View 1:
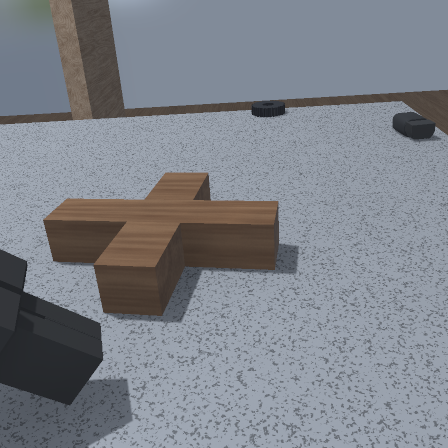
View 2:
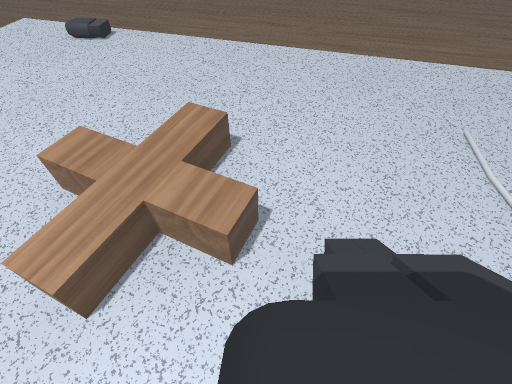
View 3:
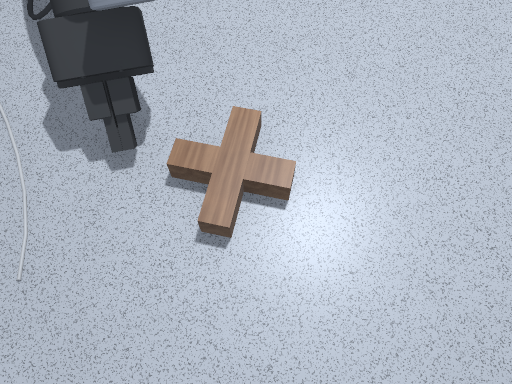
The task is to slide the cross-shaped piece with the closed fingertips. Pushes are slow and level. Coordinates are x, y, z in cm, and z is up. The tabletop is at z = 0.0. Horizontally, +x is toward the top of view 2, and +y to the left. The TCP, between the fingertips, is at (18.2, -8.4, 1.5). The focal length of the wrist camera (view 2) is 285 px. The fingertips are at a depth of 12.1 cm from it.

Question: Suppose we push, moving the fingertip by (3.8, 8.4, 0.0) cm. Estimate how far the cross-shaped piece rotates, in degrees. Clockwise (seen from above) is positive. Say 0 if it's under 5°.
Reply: 0
